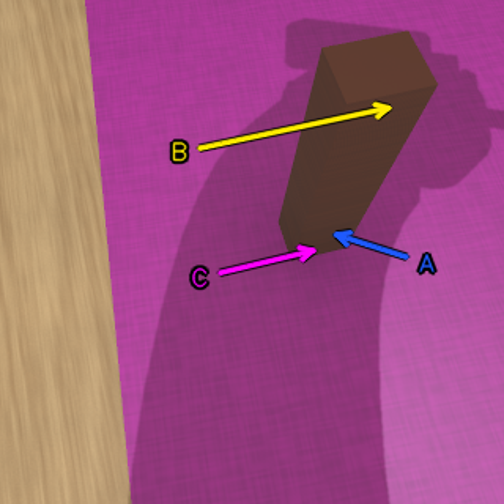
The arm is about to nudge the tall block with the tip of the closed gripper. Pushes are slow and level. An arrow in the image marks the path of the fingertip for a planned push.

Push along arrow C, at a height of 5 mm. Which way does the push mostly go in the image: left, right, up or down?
right

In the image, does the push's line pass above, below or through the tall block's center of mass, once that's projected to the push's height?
Below it

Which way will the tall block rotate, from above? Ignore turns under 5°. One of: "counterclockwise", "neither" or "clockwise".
counterclockwise
